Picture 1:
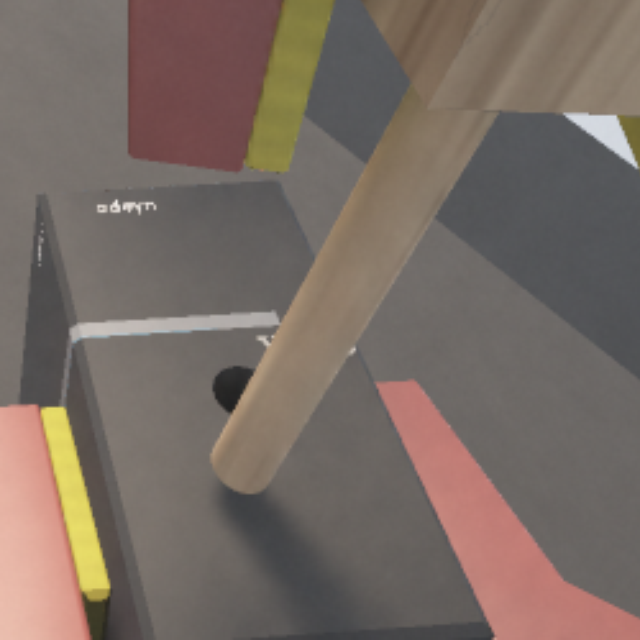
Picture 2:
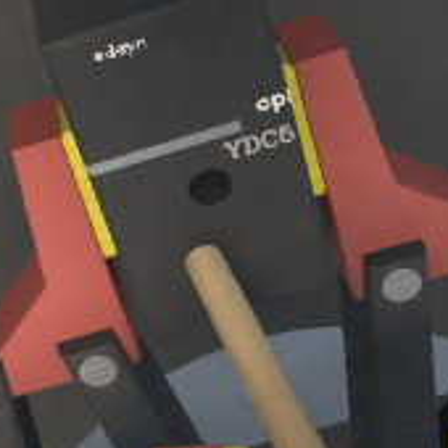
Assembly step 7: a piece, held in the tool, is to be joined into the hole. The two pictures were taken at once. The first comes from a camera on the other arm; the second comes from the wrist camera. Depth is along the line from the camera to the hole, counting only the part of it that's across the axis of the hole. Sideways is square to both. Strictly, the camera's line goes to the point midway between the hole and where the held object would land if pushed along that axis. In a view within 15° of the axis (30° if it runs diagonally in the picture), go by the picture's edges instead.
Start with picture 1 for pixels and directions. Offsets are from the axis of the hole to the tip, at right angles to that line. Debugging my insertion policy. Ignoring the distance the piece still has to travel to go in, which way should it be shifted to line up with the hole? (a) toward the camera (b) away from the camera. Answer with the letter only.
b
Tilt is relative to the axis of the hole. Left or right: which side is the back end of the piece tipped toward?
Right
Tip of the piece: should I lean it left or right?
Right.
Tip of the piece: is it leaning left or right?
Left.
